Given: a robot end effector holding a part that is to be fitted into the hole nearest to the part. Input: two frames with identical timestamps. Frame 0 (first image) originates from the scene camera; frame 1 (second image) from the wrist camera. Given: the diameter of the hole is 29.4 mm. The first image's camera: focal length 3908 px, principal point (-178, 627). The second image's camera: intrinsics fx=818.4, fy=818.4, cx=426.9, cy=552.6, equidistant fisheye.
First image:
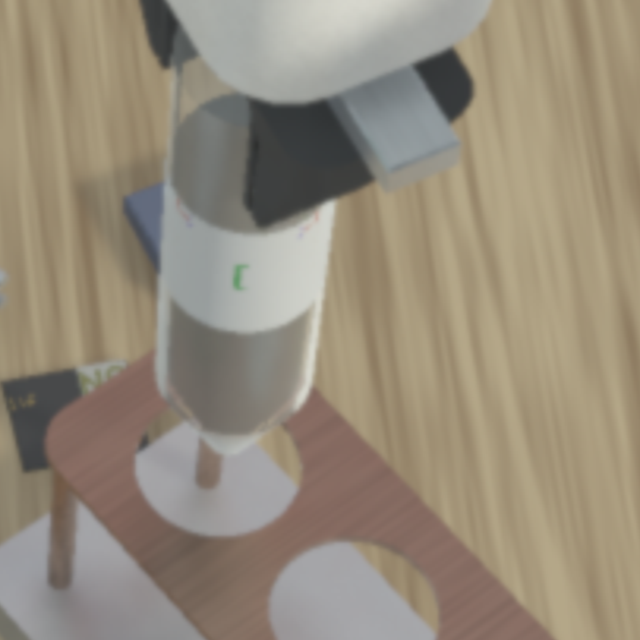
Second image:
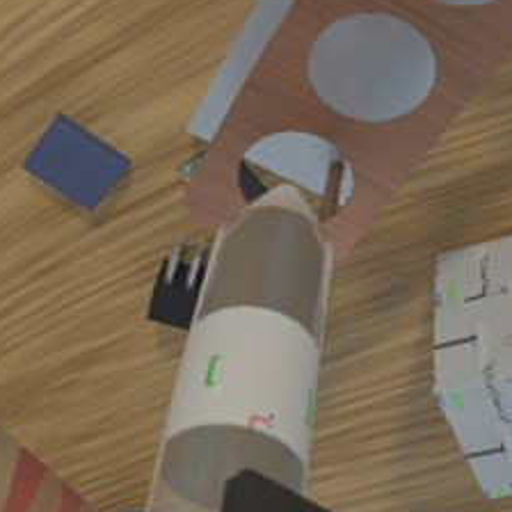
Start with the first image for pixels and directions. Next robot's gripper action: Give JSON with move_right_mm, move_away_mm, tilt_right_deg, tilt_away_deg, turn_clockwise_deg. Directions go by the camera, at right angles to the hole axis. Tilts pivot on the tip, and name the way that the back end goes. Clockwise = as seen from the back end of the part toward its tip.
{"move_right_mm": -1.0, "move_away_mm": -0.7, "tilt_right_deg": 1, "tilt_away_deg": 1, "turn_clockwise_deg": 0}
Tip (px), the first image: (227, 438)
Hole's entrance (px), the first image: (218, 463)
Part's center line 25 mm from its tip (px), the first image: (234, 364)
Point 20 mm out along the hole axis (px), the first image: (226, 404)
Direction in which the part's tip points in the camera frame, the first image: [0.05, 0.46, 0.89]
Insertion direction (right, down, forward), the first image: [0.02, 0.47, 0.88]
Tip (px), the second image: (286, 195)
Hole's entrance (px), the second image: (294, 181)
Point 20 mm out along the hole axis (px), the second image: (282, 225)
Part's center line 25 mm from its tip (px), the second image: (272, 256)
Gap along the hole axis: 7.8 mm
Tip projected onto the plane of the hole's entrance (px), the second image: (290, 178)
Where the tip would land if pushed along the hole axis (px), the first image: (224, 461)
